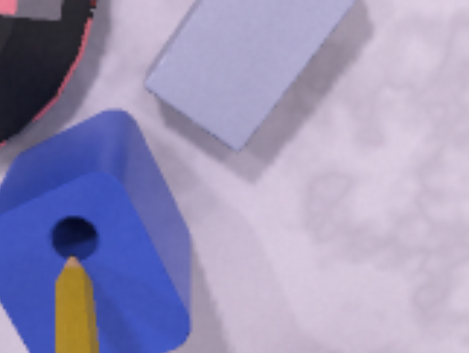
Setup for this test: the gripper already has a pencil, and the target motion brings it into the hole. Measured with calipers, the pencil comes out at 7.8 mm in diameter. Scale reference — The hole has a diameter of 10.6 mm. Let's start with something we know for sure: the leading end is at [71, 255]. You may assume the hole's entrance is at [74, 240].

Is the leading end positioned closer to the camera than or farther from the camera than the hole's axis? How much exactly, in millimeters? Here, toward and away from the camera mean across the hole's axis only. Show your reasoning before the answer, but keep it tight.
Leading end at [71, 255], hole at [74, 240]
Gap along the axis ≈ 1.6 mm
Pushed straight in, it lands at [72, 252]
Its miss has a component of 12.1 px farther from the camera
Scale that way ≈ 4.12 px/mm
Offset = 12.1 / 4.12 = 2.9 mm
Final answer: farther, 2.9 mm
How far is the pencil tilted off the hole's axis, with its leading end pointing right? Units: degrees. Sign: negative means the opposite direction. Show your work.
Leading end at [71, 255]
50 mm back along its center line: [77, 341]
If it were straight, that would be at [45, 352]
The difference has a component of 27.8 px right
At about 5.42 px/mm, that's 27.8 / 5.42 = 5.1 mm
Its back end leans asin(5.1 / 50) = 6° that way, so its leading end points left
Final answer: -6
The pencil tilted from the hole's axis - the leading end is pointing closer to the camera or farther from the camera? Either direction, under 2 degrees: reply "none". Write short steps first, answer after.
If it were straight, the pencil would be seen about 22° from end-on
It's seen about 18° from end-on
Its back end leans 22 - 18 = 4° closer to the camera, so its leading end points farther from the camera
Final answer: farther
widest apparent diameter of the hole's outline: 46 px
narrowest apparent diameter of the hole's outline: 43 px
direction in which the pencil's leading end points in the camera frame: [0.00, -0.42, 0.91]
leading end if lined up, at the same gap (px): [73, 242]
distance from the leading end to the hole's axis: 3.0 mm
